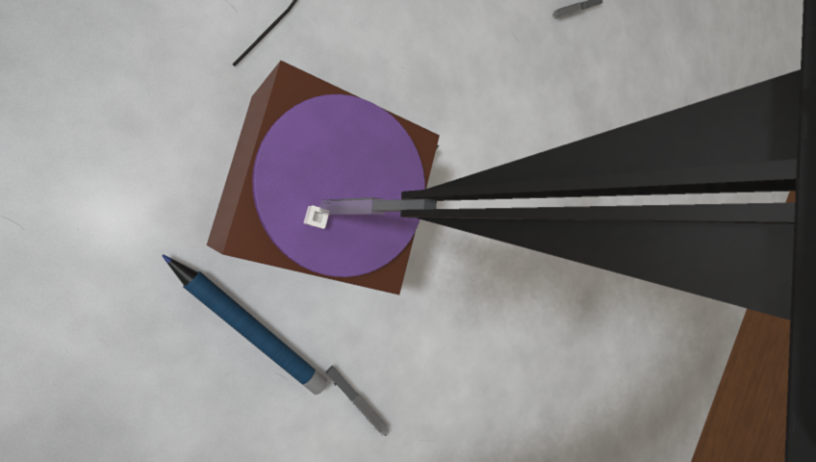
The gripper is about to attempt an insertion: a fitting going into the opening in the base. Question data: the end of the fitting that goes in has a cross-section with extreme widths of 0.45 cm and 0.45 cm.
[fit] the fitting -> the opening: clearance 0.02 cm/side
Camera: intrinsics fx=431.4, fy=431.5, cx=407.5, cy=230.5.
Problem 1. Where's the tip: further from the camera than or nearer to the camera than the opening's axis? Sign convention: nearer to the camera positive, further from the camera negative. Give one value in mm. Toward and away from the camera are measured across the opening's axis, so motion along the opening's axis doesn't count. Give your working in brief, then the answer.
Tip at (321, 207), opening at (318, 217)
Gap along the axis ≈ 0.4 mm
Pushed straight in, it lands at (321, 207)
Its miss has a component of 3.5 px further from the camera
Scale that way ≈ 1.89 px/mm
Offset = 3.5 / 1.89 = 1.9 mm
=> -1.9
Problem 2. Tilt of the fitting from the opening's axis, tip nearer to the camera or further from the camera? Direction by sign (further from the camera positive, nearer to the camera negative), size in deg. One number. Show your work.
If it were straight, the fitting would be seen about 19° from end-on
It's seen about 32° from end-on
Its rear end leans 32 - 19 = 13° further from the camera, so its tip points nearer to the camera
=> -13
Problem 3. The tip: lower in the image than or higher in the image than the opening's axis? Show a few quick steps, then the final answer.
Tip at (321, 207), opening at (318, 217)
Gap along the axis ≈ 0.4 mm
Pushed straight in, it lands at (321, 207)
Its miss has a component of 9.5 px toward the top of the picture
Scale that way ≈ 1.96 px/mm
Offset = 9.5 / 1.96 = 4.8 mm
=> Higher
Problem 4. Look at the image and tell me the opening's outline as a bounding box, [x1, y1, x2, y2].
[312, 211, 324, 223]
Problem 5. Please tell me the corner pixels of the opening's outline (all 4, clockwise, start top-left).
(315, 211), (324, 213), (321, 223), (312, 220)
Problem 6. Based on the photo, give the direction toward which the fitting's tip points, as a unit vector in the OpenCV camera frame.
[-0.68, -0.03, 0.73]
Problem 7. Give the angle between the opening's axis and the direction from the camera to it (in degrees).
19 degrees
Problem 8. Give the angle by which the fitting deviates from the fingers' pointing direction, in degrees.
0 degrees
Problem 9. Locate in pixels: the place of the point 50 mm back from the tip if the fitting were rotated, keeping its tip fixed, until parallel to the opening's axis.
(362, 205)
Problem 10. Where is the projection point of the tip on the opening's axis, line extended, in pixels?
(318, 217)
